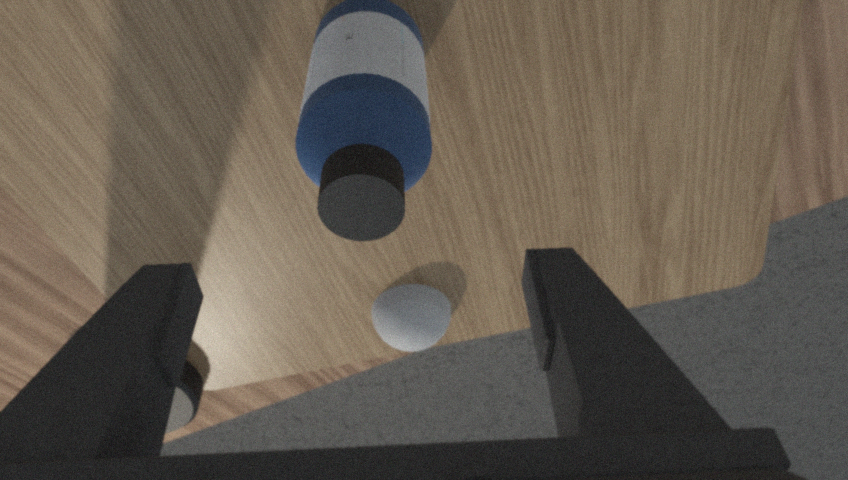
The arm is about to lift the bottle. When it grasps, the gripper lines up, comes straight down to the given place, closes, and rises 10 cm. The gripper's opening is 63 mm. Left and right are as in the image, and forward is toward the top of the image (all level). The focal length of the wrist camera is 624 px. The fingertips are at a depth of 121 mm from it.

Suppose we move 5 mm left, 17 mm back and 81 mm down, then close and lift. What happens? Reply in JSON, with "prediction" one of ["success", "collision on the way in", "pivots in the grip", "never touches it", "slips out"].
{"prediction": "never touches it"}
